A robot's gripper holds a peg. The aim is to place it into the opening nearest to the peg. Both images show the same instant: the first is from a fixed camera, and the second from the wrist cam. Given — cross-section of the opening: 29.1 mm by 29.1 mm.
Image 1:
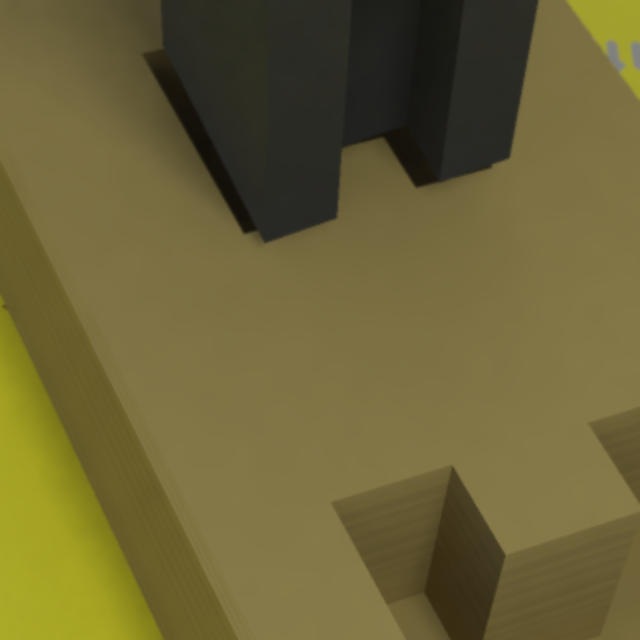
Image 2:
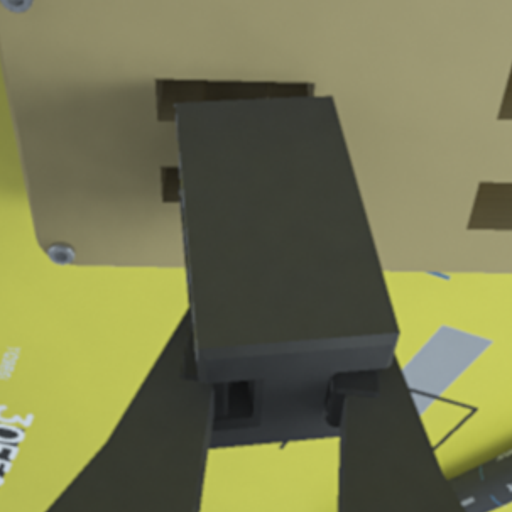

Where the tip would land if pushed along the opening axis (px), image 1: (330, 128)
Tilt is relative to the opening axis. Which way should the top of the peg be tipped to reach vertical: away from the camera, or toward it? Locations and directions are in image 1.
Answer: away
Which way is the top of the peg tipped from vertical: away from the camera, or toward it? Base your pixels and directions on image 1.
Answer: toward
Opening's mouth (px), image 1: (314, 109)
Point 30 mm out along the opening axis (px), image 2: (232, 252)
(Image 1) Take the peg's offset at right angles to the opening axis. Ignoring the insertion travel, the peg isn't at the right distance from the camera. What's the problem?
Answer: It's too close to the camera.
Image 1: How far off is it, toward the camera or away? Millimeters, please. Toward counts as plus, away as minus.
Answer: +2.7 mm
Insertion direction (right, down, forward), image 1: [-0.06, 0.57, 0.82]
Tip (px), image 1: (333, 107)
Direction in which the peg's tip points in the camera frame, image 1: [-0.01, 0.44, 0.90]
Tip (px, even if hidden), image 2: (251, 153)
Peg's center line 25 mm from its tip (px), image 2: (268, 253)
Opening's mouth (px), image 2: (234, 146)
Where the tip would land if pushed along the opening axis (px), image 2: (251, 144)
